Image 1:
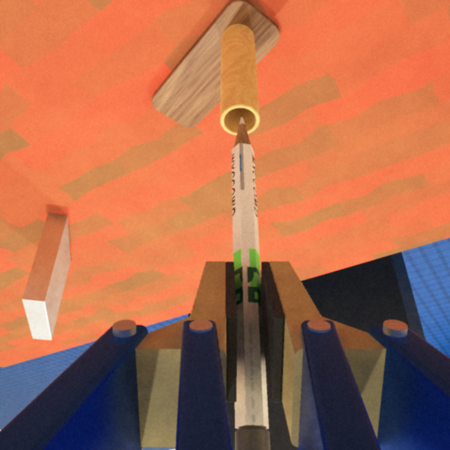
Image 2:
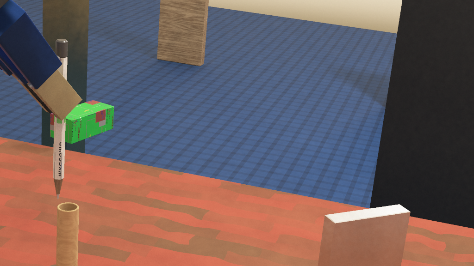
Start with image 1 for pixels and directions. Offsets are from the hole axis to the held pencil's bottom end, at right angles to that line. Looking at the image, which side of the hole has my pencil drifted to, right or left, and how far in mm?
Right, 0.8 mm
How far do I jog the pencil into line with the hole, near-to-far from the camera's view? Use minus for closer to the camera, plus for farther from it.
+9.1 mm
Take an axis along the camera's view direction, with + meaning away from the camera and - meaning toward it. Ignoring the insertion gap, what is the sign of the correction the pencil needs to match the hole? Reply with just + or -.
+
